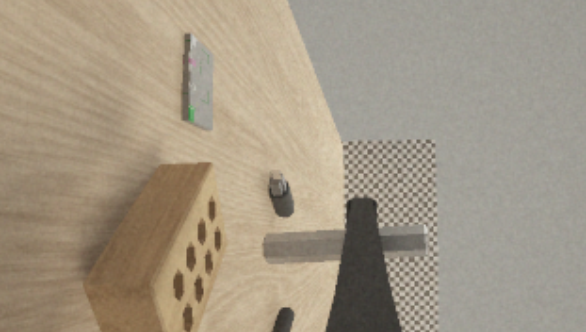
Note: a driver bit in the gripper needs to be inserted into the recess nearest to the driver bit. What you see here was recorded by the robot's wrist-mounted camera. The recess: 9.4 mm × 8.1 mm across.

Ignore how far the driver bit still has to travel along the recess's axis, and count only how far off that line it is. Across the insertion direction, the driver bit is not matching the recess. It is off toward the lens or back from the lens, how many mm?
Back from the lens, 2.7 mm.

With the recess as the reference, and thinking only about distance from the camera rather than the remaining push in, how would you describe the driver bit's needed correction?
Closer to the camera

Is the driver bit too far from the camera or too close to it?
Too far from the camera, by 2.7 mm.

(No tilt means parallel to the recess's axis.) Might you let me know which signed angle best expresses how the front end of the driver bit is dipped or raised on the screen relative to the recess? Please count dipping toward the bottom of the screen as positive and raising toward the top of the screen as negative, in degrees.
+2.1°

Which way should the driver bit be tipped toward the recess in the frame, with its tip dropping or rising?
rising

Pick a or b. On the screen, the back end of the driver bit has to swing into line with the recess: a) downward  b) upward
a

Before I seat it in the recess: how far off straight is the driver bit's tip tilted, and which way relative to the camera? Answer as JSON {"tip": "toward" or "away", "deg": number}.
{"tip": "away", "deg": 4.5}

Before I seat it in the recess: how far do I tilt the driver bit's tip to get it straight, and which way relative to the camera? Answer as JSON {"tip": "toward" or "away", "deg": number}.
{"tip": "toward", "deg": 4.5}

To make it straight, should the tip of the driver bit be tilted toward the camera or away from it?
The tip should be tilted 4.5° toward the camera.

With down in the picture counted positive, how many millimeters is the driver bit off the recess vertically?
-2.1 mm
